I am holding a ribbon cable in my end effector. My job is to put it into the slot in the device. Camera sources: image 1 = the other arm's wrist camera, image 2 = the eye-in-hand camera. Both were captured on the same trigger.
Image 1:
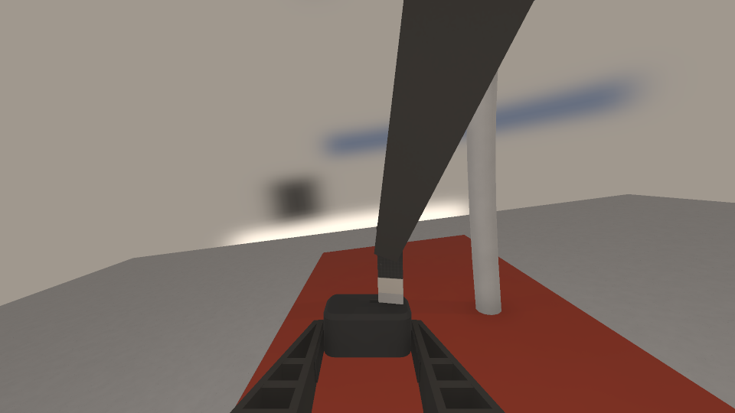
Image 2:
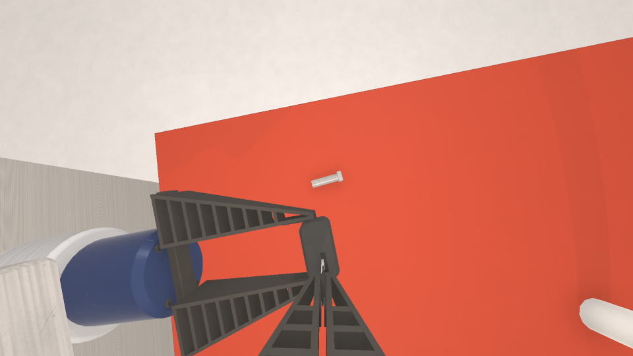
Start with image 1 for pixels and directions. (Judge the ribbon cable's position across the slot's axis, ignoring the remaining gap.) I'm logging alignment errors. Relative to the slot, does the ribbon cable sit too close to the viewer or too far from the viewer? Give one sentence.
It sits too close to the viewer.
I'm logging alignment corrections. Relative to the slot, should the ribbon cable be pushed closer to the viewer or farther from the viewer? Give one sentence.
It should be pushed farther from the viewer.
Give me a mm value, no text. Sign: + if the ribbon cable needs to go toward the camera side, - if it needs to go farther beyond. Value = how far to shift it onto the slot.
-1.6
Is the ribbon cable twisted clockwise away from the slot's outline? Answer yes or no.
Yes
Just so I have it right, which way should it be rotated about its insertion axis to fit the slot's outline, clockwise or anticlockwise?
Anticlockwise
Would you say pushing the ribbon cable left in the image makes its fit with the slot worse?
No
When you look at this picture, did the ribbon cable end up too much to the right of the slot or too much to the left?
right
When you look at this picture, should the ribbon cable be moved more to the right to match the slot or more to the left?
left
